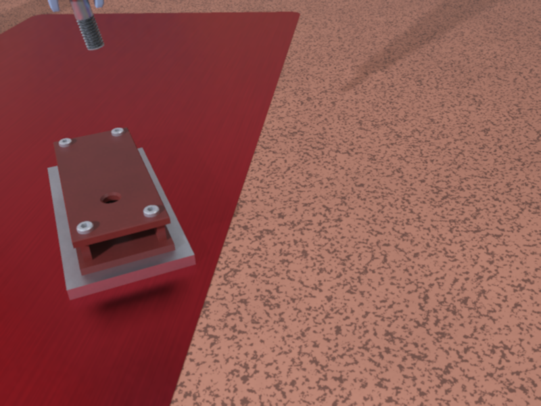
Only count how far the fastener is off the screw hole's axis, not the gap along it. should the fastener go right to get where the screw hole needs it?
no
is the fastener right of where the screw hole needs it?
yes
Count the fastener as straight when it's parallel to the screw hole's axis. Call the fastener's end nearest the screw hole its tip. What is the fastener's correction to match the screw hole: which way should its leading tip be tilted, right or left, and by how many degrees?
Left, 8 degrees
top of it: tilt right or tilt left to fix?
right
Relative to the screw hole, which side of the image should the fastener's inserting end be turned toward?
Left
